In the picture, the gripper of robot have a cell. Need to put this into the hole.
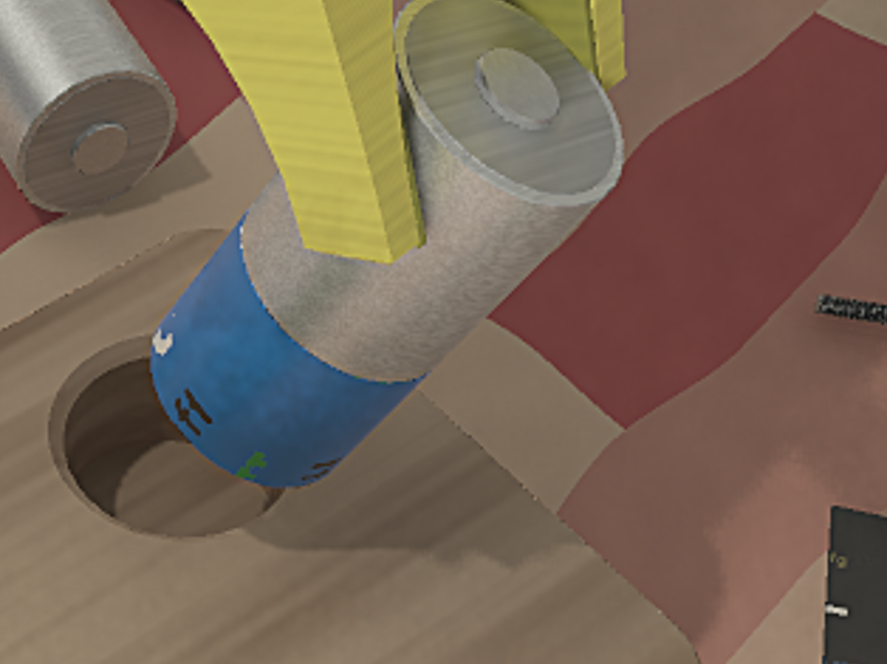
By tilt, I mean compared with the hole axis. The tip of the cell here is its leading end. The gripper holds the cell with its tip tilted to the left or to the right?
The tip is tilted to the left.
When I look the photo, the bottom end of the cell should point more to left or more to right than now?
right
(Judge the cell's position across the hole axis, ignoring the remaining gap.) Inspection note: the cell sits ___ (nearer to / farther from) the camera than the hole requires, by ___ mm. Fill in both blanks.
Nearer to, 4.6 mm
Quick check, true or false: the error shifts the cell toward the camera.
True
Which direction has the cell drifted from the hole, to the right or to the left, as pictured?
It has drifted to the right.
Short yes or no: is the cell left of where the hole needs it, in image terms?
No
